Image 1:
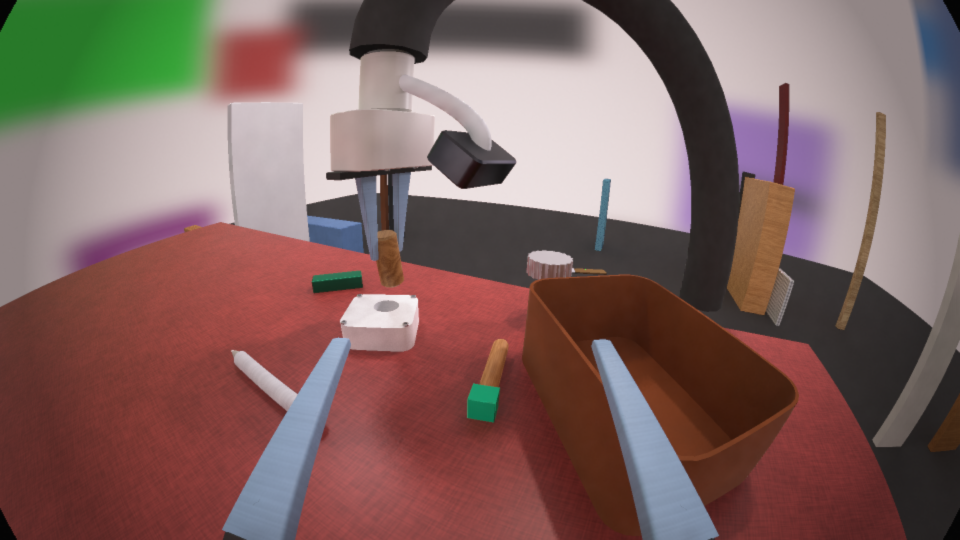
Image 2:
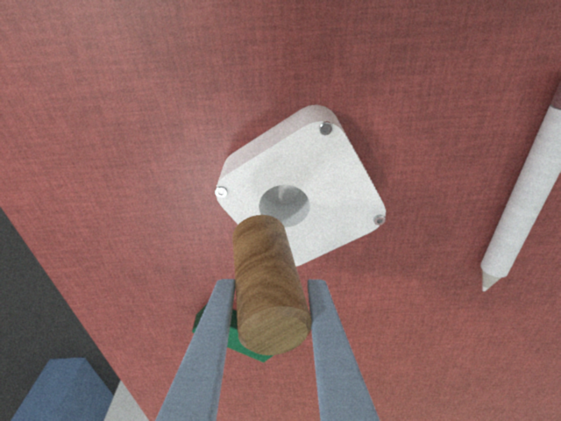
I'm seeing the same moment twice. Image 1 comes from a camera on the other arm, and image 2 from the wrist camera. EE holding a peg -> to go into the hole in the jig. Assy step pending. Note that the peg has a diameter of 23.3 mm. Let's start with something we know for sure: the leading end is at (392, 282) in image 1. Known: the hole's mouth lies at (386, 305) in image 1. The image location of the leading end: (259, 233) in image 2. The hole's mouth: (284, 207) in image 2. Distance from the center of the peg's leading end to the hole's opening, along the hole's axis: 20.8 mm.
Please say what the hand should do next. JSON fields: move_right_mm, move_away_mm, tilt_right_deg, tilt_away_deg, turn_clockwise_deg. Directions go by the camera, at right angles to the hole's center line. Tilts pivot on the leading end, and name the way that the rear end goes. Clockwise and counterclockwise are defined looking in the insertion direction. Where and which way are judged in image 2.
{"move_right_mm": 11.5, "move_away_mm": -0.6, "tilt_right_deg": -9, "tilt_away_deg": 0, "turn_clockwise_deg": 0}

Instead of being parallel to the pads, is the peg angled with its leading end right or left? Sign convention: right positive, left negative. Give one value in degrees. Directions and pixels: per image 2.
-9

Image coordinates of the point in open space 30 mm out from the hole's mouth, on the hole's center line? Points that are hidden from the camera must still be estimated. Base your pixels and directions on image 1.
(383, 277)

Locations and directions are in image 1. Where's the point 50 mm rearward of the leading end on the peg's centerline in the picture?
(383, 234)

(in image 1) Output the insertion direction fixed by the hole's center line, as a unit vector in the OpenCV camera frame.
[-0.03, 0.94, 0.35]

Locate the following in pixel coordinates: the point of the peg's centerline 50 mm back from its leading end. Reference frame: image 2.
(276, 334)

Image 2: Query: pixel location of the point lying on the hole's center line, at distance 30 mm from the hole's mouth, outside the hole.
(285, 247)

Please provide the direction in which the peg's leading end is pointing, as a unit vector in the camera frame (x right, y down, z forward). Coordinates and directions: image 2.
[-0.16, -0.56, 0.81]

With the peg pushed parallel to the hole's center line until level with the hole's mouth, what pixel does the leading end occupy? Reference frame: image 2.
(261, 207)

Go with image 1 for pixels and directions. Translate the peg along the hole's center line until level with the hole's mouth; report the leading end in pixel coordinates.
(394, 301)
